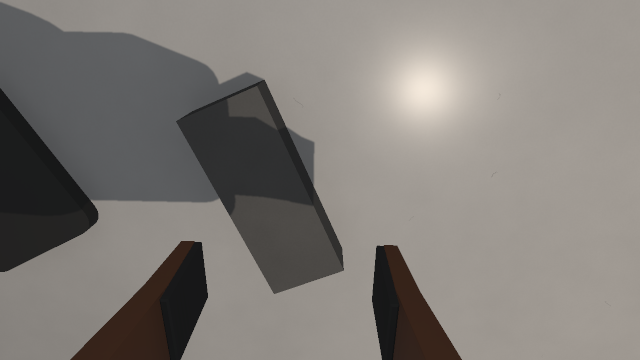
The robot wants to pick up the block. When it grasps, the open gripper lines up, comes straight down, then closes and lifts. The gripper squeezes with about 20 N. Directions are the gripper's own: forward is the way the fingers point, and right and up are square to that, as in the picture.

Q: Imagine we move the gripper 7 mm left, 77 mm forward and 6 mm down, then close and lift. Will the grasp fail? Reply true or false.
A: true

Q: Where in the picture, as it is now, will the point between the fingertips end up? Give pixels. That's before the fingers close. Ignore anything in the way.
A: (289, 191)

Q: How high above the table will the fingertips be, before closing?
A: 5 mm
